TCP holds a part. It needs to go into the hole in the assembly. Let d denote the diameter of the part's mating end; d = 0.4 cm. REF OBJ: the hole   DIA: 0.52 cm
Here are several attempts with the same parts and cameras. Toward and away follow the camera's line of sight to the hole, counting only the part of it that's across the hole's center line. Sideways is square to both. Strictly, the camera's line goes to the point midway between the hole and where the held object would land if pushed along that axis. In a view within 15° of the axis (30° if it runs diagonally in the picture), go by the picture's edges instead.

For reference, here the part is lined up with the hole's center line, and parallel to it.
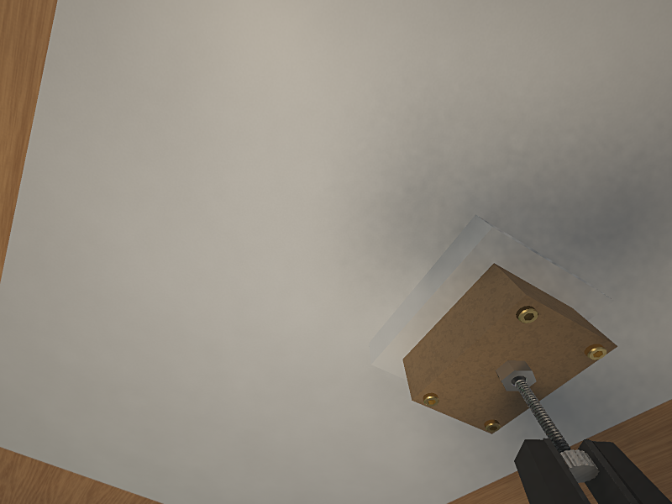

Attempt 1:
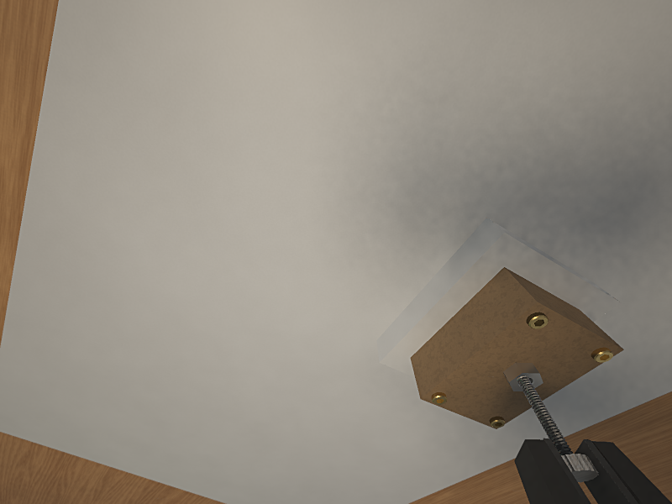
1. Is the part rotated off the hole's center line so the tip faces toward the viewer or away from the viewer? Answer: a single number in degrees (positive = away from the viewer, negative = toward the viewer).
-4
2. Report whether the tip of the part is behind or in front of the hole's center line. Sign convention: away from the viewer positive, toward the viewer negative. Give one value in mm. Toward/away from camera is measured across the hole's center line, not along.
-7.5
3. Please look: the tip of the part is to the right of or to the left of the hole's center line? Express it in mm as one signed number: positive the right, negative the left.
-0.4
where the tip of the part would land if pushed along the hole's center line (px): [518, 372]
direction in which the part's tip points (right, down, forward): [0.03, -0.55, 0.83]

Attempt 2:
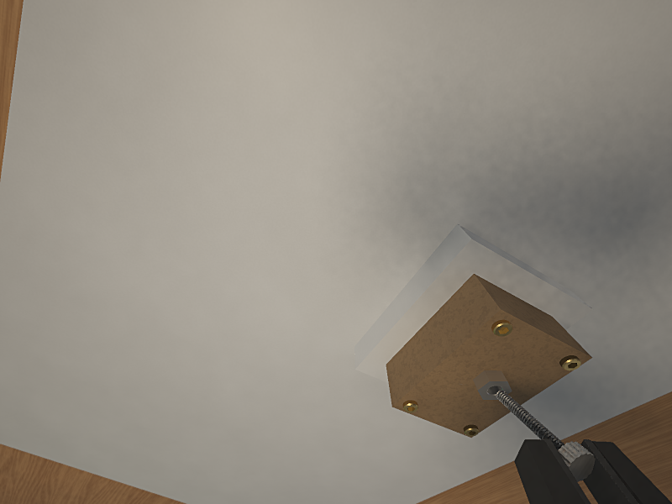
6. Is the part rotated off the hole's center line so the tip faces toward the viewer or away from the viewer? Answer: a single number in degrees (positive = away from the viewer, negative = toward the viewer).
7
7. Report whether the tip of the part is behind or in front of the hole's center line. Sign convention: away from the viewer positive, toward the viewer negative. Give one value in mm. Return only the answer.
1.4
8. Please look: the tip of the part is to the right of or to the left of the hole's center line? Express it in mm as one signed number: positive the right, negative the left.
1.1
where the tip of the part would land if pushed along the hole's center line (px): [498, 391]
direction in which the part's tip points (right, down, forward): [-0.20, -0.20, 0.96]

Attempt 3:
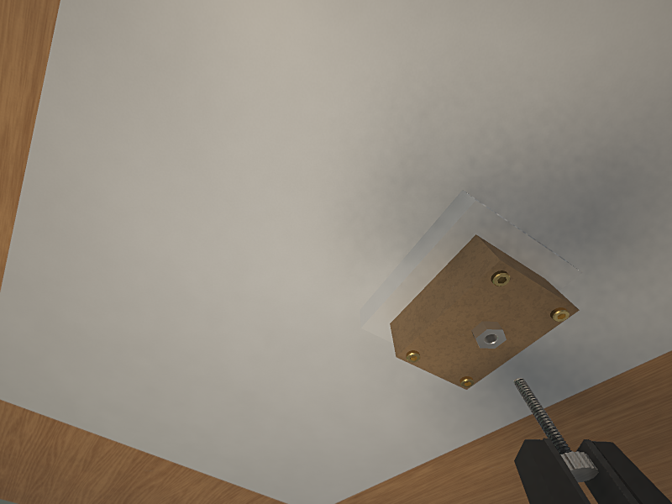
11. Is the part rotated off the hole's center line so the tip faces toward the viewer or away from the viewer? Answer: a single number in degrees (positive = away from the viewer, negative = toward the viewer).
-1
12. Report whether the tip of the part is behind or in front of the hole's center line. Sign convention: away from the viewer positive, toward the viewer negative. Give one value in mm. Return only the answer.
4.0
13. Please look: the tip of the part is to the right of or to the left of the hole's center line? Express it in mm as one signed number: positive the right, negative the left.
0.9
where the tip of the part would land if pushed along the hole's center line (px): [496, 344]
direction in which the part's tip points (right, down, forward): [0.01, -0.50, 0.87]

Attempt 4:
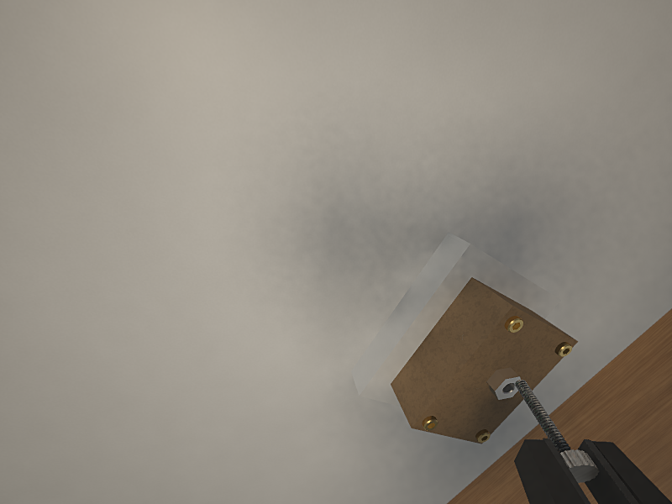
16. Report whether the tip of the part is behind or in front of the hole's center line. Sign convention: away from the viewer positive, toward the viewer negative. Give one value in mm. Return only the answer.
-4.6
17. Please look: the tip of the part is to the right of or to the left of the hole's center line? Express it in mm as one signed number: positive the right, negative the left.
4.4
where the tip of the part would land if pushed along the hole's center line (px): [513, 376]
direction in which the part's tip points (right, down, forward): [0.04, -0.44, 0.89]

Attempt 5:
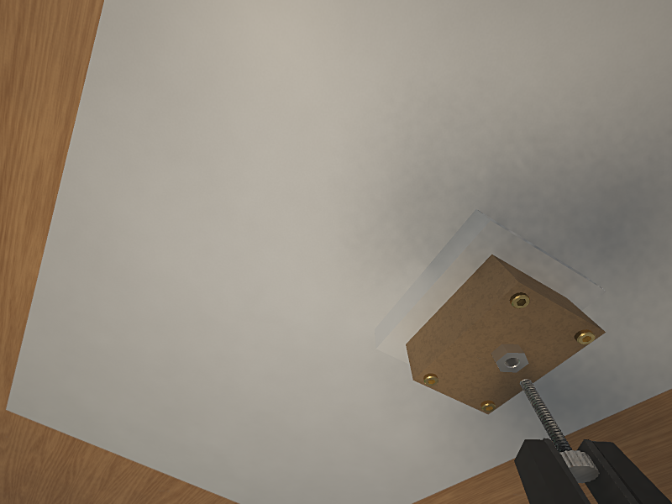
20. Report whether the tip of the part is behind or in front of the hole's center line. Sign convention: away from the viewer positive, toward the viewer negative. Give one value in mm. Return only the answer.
-1.6
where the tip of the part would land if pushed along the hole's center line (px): [511, 360]
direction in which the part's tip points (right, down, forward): [0.10, -0.47, 0.88]

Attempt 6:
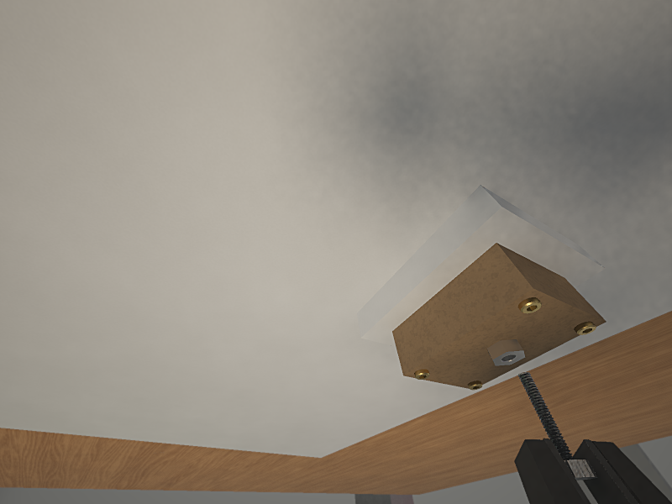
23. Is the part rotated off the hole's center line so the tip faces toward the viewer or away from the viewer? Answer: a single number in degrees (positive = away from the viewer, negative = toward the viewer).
-1
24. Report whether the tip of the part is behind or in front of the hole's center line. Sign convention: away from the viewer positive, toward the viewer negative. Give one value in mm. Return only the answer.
-1.8
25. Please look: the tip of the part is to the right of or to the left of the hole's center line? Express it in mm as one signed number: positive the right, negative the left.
1.7
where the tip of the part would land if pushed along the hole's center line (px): [512, 355]
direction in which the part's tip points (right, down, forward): [-0.02, -0.70, 0.71]

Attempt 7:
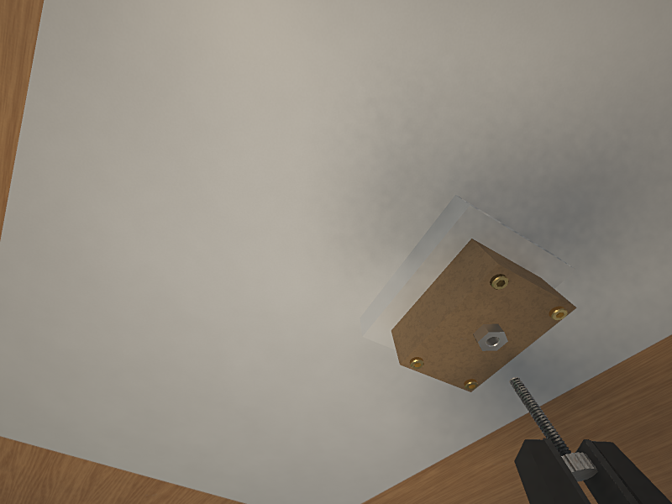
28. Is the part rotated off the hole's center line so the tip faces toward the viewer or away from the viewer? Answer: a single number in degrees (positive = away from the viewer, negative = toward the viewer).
-4
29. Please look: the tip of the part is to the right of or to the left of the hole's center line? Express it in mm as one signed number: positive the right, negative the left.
-1.3
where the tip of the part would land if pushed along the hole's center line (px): [489, 342]
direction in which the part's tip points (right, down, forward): [-0.07, -0.52, 0.85]
